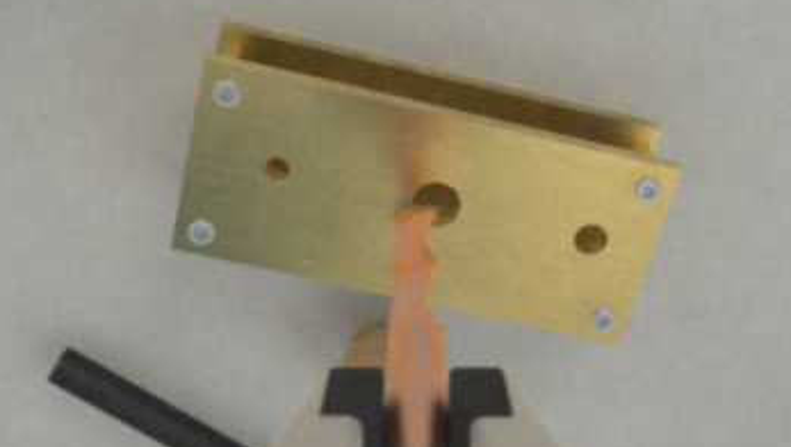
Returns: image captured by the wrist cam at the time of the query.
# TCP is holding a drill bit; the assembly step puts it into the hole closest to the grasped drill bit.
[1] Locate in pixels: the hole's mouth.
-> [436, 204]

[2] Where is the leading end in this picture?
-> [416, 215]

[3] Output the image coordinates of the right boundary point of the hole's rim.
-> [460, 204]

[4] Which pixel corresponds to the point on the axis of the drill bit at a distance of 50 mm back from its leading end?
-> [416, 339]

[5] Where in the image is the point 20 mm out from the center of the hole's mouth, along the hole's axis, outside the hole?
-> [437, 247]

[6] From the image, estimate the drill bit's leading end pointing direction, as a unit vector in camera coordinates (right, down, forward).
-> [-0.01, -0.43, 0.90]

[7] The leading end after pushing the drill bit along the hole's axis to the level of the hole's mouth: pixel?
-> [416, 213]

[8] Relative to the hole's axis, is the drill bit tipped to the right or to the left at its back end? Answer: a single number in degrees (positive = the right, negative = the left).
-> 0.0

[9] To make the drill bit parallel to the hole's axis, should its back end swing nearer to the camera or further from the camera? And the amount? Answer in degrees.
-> Nearer, 0.1°

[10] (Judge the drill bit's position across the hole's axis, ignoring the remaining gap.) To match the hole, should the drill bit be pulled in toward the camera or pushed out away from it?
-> Pulled in
